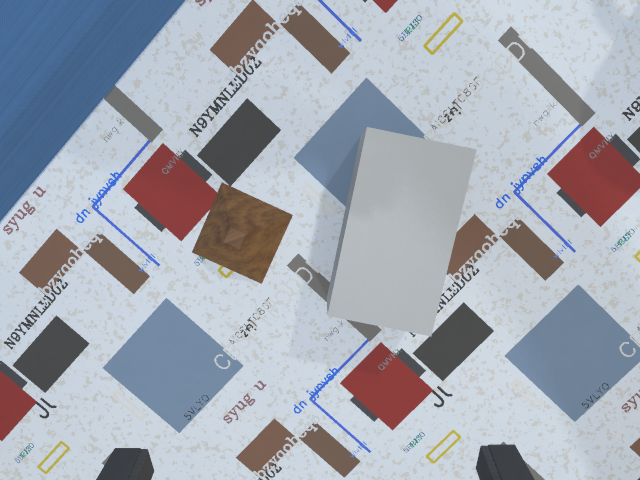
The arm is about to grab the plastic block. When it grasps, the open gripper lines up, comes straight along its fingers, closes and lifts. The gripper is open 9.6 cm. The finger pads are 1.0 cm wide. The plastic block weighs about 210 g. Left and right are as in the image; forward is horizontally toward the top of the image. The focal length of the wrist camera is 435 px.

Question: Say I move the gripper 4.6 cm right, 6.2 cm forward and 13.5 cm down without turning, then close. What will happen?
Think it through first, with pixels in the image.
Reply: Open fingertips: [315, 216] and [480, 214]
Their height above the table: 1.6 cm
Way in: clear.
The fingers overlap it by 2.7 cm from their tips.
Width at the pads: 6.2 cm
Once gripped, the pads press on it about 10° from head-on.
Weight: about 210 g
Center of mass: [394, 230]
The pads can hold that.
Answer: It's held firmly, and lifts cleanly.

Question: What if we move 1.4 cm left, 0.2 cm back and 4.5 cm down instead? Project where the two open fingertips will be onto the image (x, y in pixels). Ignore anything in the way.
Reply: [161, 394] and [403, 391]
